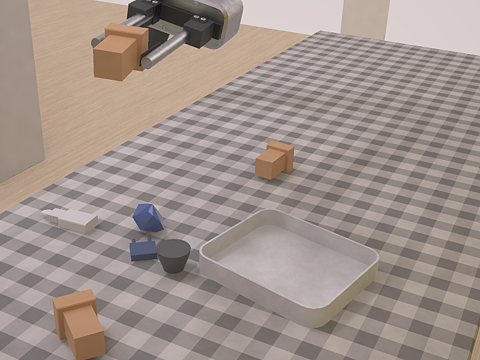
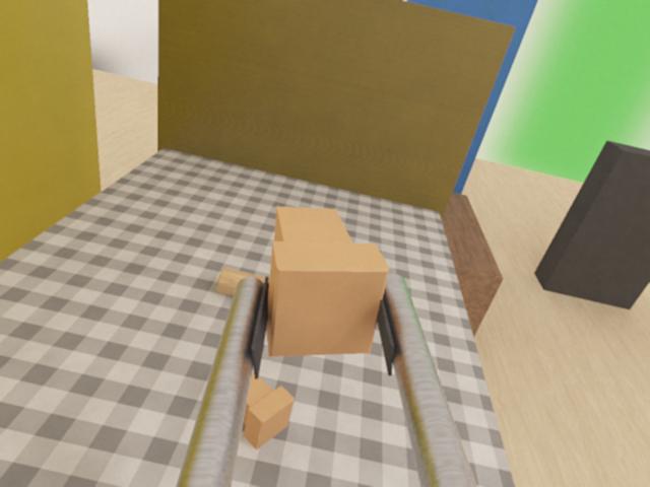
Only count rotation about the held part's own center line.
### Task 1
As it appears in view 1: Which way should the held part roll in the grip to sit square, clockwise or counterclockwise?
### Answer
Clockwise

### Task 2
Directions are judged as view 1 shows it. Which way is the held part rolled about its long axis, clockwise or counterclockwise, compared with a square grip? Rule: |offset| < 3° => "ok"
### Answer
Counterclockwise

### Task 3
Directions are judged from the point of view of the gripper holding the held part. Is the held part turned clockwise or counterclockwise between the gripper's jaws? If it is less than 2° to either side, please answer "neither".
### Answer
Clockwise

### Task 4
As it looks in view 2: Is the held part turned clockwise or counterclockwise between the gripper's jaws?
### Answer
Clockwise
